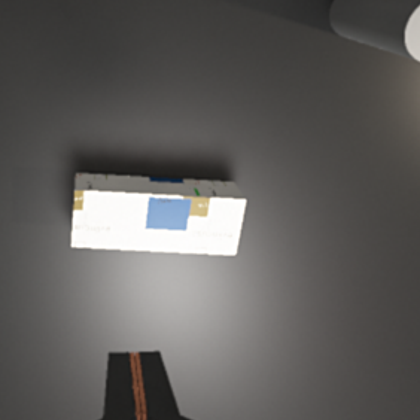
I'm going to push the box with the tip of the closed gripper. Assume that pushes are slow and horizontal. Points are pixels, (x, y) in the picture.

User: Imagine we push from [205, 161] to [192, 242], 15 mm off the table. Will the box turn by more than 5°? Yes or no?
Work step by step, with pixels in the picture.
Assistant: In the picture, it goes mostly down.
The center of mass is at [154, 213].
The push's line passes right of the center of mass.
Pushing down, right of the center of mass, turns it clockwise.
Answer: Yes
